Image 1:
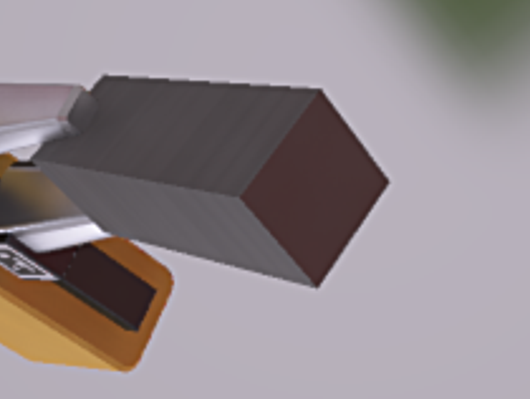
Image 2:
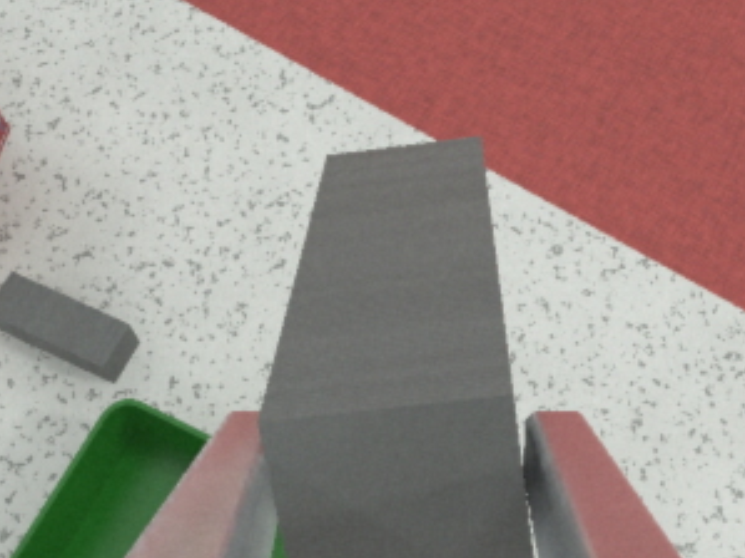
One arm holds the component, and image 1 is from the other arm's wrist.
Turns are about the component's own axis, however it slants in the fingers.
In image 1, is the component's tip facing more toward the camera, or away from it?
toward
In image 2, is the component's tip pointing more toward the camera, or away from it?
away
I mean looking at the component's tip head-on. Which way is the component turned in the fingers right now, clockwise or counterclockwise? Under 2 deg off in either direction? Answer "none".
clockwise
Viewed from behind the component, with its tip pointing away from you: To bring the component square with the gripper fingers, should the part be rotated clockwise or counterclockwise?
clockwise
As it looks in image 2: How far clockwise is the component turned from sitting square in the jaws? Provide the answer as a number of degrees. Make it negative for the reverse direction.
-8
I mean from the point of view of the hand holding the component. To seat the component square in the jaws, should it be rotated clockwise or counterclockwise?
clockwise
